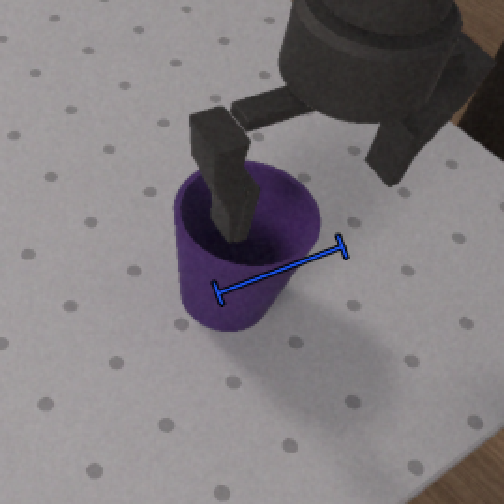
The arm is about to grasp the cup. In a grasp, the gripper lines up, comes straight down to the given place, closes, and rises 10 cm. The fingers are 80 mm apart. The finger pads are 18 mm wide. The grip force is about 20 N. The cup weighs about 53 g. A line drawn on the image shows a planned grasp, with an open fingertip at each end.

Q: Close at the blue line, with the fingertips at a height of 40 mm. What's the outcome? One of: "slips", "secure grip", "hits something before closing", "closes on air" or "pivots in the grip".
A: hits something before closing
